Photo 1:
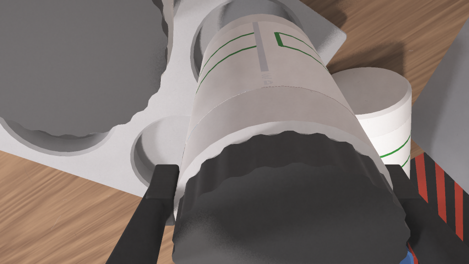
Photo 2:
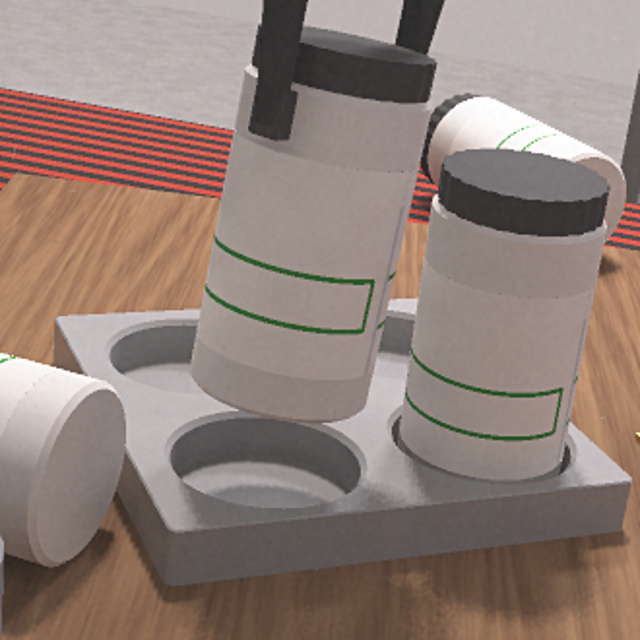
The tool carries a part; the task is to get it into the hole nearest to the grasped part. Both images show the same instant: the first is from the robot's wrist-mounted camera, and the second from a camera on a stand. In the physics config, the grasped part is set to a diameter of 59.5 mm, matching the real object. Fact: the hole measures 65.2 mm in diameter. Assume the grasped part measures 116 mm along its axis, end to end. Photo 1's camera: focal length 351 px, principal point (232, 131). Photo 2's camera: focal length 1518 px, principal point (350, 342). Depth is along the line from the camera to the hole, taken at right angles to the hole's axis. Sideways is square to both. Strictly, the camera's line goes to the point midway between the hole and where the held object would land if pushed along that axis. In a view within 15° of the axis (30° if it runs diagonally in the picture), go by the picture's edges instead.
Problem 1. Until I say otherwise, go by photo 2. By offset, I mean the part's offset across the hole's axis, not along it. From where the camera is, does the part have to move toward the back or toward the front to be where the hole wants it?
back
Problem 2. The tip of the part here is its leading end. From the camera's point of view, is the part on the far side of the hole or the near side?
The near side
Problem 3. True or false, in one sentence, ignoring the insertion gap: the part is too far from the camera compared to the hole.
False, it is not too far from the camera.
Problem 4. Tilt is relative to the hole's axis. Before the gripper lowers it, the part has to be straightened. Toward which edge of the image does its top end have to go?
Left
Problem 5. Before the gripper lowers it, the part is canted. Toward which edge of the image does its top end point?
Right
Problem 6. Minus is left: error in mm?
1.4 mm
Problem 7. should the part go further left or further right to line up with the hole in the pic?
further left
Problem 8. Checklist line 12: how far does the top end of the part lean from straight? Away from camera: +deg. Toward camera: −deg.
6°
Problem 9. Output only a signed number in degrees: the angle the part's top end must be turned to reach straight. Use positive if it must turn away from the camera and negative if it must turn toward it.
-6
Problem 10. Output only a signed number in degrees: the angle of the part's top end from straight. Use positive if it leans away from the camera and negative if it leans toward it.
6
